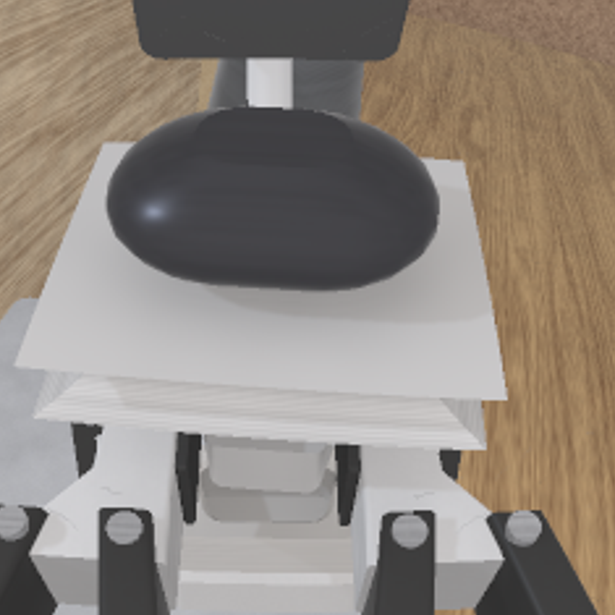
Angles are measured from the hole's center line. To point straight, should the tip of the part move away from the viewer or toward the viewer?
toward
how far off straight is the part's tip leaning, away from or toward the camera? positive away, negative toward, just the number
+10°
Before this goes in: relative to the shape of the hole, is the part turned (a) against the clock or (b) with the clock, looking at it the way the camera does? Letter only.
b
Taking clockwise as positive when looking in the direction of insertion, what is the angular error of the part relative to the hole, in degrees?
4°
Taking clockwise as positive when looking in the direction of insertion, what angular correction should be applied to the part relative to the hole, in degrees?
-4°
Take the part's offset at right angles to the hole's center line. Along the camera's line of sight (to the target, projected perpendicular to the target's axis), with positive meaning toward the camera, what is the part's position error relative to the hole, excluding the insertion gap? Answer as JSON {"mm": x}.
{"mm": 2.0}
